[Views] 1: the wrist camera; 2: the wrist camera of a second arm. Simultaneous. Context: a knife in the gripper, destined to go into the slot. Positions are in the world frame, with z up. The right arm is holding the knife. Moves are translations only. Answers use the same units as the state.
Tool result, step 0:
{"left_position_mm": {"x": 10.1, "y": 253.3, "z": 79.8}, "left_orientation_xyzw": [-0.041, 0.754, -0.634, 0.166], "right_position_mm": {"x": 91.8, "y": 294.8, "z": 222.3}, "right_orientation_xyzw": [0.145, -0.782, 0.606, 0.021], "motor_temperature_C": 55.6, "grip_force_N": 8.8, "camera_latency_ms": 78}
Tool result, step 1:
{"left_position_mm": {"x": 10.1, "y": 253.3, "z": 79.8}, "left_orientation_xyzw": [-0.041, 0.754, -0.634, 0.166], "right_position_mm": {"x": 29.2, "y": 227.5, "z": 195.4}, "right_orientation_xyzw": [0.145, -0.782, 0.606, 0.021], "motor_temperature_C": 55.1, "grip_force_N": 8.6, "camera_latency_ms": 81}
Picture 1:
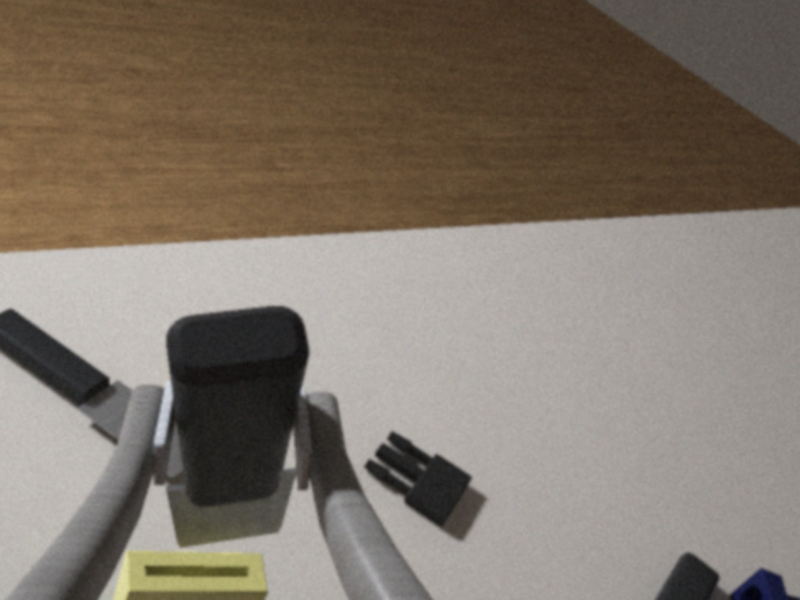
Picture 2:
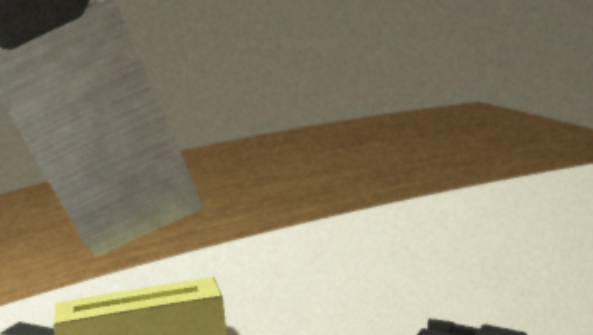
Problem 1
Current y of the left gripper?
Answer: 253.3 mm
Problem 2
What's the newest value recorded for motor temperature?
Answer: 55.1 C
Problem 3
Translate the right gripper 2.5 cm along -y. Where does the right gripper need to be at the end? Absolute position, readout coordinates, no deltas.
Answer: {"x": 29.2, "y": 202.5, "z": 195.4}
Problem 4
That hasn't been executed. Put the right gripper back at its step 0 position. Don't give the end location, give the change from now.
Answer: {"x": 62.6, "y": 67.3, "z": 26.9}
